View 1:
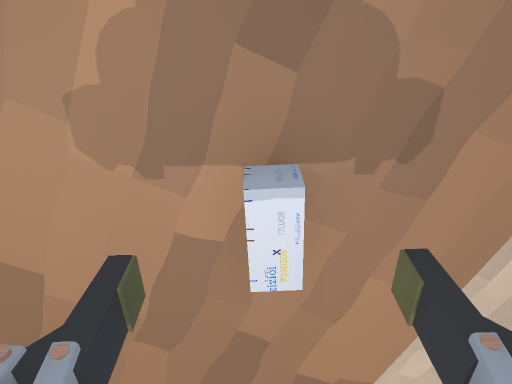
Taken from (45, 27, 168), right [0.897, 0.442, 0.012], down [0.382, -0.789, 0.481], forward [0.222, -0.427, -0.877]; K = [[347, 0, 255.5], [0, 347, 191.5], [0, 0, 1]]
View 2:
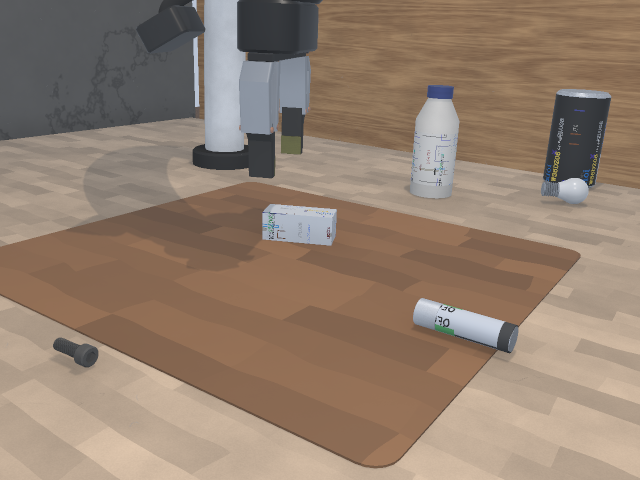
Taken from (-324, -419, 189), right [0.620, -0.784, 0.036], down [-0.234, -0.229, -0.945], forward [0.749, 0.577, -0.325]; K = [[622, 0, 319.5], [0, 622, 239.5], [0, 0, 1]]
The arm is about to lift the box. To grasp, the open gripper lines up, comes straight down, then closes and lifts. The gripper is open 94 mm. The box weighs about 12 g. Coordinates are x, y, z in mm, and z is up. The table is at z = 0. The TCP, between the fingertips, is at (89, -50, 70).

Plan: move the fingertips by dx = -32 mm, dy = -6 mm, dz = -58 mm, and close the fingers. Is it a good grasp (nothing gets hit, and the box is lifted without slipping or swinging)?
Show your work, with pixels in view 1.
Open fingertips: (107, 183) and (294, 179)
Their height above the table: 12 mm
Way in: a finger hits the box at (296, 209).
Answer: No

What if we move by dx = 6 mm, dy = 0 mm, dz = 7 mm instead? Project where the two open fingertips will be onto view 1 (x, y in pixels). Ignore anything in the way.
(152, 294) and (415, 288)

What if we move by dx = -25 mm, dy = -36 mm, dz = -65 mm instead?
(110, 225) and (277, 221)

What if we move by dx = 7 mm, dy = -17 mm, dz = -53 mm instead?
(172, 232) and (349, 228)

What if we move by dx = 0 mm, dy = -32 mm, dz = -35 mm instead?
(141, 270) and (330, 266)

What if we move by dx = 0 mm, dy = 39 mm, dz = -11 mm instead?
(183, 178) and (451, 172)
